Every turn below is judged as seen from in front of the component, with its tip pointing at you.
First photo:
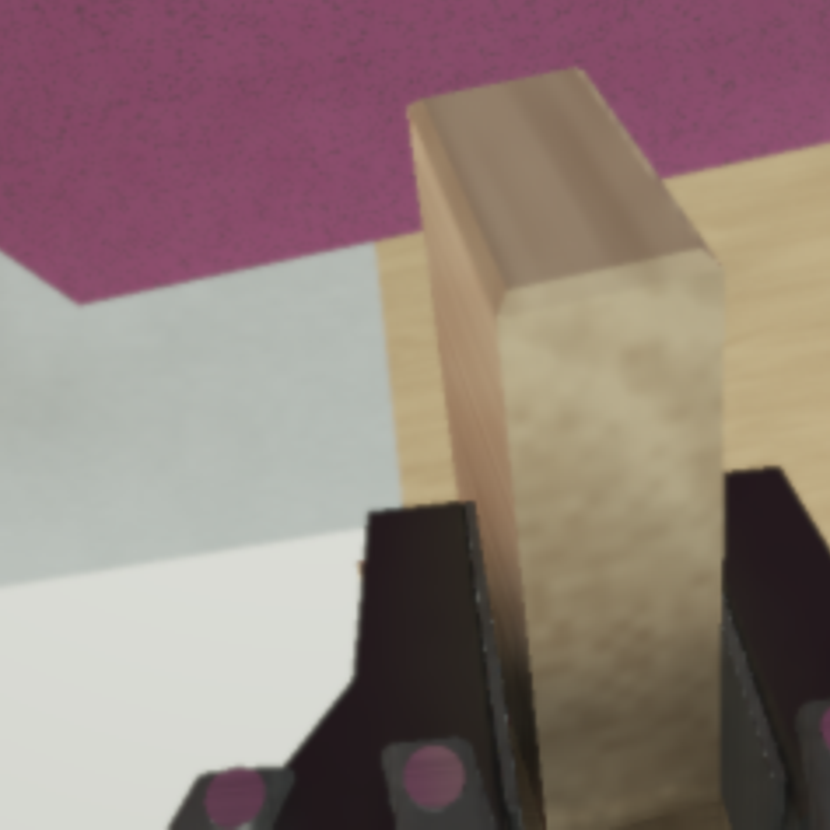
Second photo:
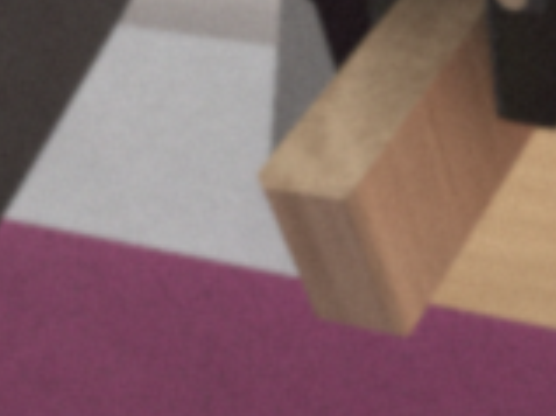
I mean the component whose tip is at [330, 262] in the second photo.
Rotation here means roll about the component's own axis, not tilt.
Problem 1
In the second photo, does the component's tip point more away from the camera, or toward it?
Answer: Toward

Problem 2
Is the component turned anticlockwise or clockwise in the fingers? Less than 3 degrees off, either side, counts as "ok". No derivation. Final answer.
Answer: Anticlockwise

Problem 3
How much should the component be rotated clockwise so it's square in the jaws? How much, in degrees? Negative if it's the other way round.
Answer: +8.2
